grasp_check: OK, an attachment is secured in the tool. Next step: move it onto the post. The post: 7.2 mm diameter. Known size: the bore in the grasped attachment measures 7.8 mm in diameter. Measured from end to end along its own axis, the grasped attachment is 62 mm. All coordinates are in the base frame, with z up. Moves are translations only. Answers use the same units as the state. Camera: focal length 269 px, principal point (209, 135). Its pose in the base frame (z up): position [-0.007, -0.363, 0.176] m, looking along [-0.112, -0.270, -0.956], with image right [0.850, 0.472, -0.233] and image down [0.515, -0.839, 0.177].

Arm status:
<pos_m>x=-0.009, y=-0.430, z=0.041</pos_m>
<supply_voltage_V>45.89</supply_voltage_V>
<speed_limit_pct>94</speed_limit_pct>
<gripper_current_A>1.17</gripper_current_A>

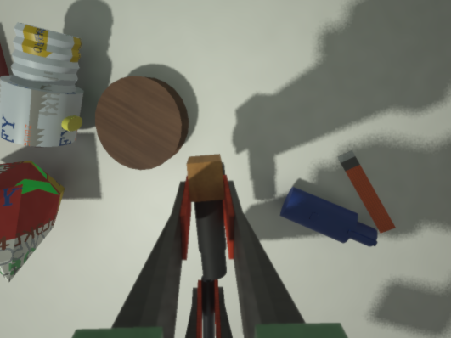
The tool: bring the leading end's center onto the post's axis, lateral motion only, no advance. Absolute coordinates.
x=-0.013, y=-0.432, z=0.038
